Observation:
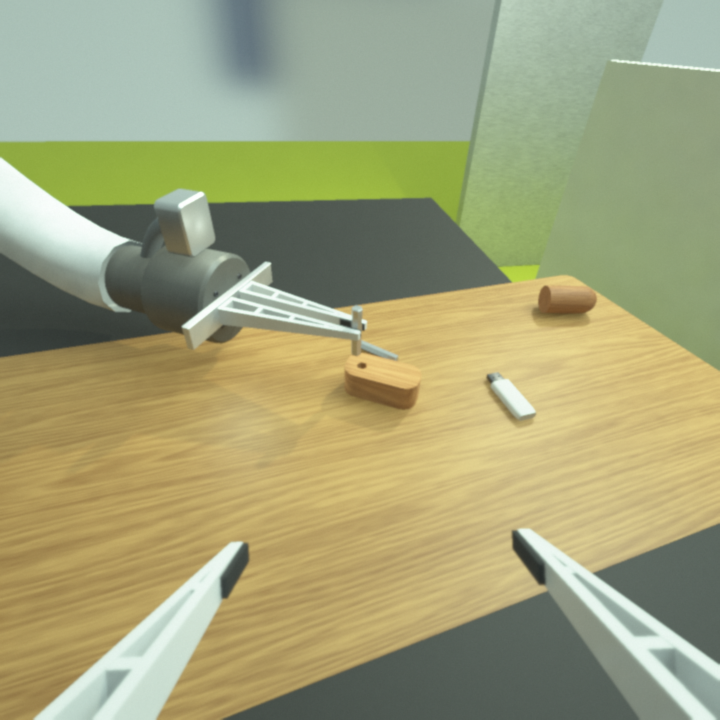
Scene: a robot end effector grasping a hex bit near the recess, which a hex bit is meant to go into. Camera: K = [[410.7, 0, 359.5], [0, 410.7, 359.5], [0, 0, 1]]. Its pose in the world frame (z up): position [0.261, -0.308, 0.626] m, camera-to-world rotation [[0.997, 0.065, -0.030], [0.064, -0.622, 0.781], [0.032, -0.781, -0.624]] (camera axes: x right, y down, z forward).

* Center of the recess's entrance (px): [361, 365]
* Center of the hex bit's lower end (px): [355, 353]
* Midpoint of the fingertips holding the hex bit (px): [362, 330]
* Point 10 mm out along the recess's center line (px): [362, 356]
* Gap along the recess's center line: 11.4 mm
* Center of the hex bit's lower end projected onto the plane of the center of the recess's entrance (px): [355, 364]
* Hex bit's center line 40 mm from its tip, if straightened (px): [357, 312]

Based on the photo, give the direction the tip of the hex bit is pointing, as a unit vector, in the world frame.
[0.00, 0.01, -1.00]

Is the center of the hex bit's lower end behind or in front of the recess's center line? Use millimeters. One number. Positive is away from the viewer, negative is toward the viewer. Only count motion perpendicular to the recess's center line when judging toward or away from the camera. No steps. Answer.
1.3

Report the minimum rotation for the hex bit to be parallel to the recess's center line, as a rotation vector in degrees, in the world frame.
[-1, 0, 0]

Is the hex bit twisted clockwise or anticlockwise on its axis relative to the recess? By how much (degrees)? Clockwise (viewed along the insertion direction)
Can't tell exactly from this view: probably between 25 degrees clockwise and 11 degrees anticlockwise. A closer look or another angle would help.

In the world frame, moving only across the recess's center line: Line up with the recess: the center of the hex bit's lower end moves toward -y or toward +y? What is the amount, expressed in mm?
-y, 1.0 mm
